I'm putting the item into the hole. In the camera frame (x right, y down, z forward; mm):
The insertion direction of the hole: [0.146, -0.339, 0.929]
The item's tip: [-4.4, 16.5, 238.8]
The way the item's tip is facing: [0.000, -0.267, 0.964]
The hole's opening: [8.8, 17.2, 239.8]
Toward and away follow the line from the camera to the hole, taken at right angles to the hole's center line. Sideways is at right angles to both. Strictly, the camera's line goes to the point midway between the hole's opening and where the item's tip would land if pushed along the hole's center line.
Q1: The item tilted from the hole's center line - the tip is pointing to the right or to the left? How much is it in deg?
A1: Left, 7°
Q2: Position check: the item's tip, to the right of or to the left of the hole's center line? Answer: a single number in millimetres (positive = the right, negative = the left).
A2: -12.6
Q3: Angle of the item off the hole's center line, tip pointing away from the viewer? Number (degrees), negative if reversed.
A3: +7
